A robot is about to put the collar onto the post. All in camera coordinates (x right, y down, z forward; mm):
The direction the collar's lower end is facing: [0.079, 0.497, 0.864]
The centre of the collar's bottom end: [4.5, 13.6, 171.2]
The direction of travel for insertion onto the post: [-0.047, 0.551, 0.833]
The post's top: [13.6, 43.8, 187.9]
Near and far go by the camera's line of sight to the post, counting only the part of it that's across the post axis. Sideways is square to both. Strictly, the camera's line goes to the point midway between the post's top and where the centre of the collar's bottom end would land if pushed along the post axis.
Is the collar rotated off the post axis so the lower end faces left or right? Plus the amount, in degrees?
Right, 6 degrees

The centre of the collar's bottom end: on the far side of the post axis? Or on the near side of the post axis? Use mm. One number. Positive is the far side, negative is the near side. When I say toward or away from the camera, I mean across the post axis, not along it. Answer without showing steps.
13.3

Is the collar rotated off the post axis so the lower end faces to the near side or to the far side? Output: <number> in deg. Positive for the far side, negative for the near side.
5

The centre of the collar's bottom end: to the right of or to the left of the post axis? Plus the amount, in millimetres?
Left, 13.8 mm
